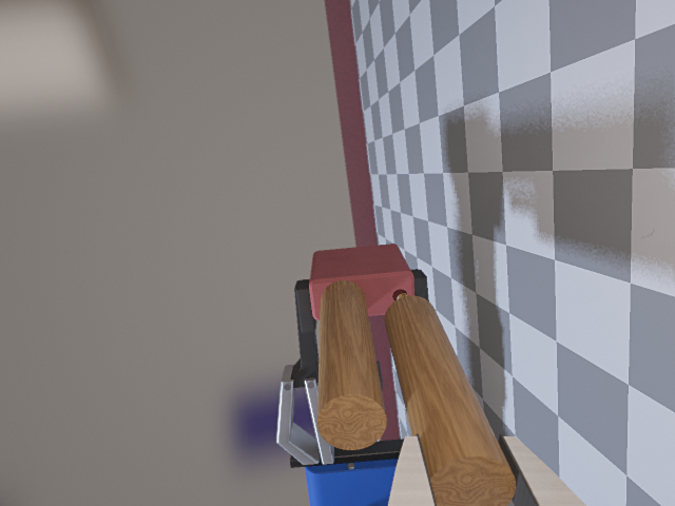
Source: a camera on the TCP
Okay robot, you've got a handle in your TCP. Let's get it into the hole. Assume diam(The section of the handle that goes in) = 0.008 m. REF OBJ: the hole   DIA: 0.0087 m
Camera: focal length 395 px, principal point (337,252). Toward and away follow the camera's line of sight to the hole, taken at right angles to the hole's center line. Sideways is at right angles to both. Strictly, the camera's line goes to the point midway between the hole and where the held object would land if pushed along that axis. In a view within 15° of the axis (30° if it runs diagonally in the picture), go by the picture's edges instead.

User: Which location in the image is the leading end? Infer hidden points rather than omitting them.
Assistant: (403,299)
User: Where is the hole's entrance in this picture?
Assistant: (400,296)
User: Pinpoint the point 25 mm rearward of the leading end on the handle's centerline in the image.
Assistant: (411,321)
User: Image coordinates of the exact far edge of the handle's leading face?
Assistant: (405,305)
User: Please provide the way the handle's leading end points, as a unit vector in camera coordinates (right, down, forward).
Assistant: [0.00, -0.33, 0.94]
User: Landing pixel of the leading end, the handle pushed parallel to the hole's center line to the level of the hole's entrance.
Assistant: (400,293)
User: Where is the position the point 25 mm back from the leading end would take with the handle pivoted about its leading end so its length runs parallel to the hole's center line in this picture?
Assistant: (412,321)
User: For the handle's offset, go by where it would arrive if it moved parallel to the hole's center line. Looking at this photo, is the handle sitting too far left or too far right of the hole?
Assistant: It's sitting too far right.
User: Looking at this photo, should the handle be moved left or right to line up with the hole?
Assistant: It should be moved left.
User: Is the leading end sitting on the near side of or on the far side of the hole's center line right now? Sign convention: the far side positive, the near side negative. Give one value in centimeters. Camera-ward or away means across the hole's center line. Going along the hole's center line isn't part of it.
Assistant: -0.15
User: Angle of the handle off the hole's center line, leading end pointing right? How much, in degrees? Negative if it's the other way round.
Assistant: 1
